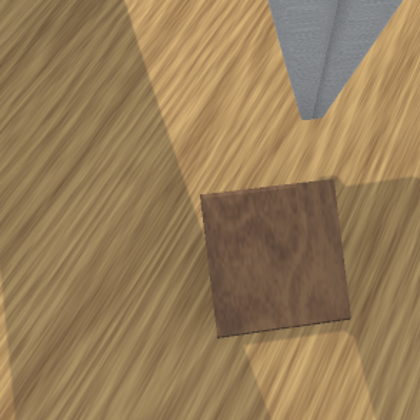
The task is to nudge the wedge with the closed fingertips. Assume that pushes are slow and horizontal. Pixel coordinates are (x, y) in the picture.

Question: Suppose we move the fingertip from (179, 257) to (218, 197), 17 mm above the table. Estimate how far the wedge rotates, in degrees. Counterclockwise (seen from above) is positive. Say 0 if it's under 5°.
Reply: -25
